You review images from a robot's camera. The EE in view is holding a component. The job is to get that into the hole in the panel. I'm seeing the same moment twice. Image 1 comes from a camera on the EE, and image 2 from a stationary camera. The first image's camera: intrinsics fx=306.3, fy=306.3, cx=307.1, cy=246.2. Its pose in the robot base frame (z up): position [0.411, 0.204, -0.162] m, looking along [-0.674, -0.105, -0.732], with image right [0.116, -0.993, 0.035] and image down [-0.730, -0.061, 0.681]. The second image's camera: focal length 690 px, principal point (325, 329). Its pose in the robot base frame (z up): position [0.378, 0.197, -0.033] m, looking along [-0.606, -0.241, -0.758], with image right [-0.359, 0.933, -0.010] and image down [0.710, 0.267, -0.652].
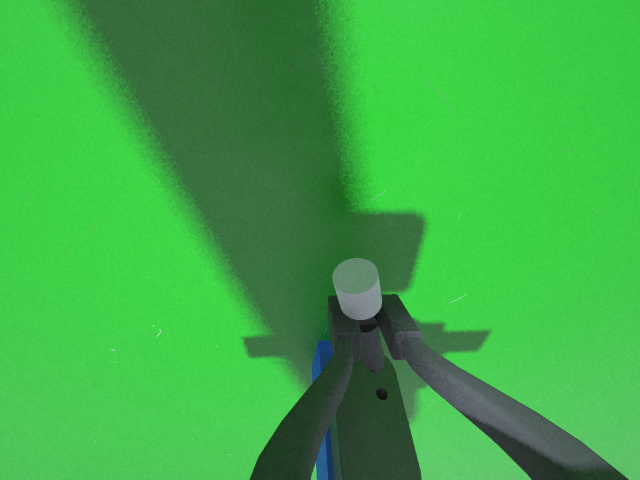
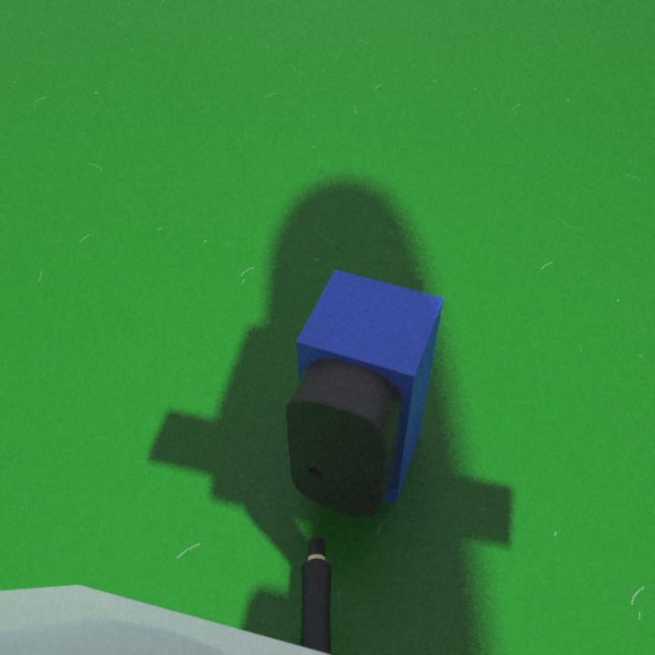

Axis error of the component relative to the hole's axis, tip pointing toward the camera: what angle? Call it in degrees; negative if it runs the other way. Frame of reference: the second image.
-5
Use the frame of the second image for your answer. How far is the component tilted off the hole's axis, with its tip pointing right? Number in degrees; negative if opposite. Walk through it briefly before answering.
Tip at (316, 541)
20 mm back along its center line: (315, 616)
If it were straight, that would be at (288, 611)
The difference has a component of 27.3 px right
At about 3.98 px/mm, that's 27.3 / 3.98 = 6.9 mm
Its tail end leans asin(6.9 / 20) = 20° that way, so its tip points left
Final answer: -20
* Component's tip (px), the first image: (375, 367)
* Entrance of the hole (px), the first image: (381, 393)
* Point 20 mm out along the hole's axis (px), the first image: (397, 371)
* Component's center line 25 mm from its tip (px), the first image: (367, 333)
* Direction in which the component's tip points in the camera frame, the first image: [0.24, 0.69, 0.68]
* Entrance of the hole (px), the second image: (316, 472)
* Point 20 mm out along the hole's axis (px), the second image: (289, 534)
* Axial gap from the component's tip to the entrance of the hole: 18.3 mm
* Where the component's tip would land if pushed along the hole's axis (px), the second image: (340, 484)
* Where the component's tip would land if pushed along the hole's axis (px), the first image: (363, 388)
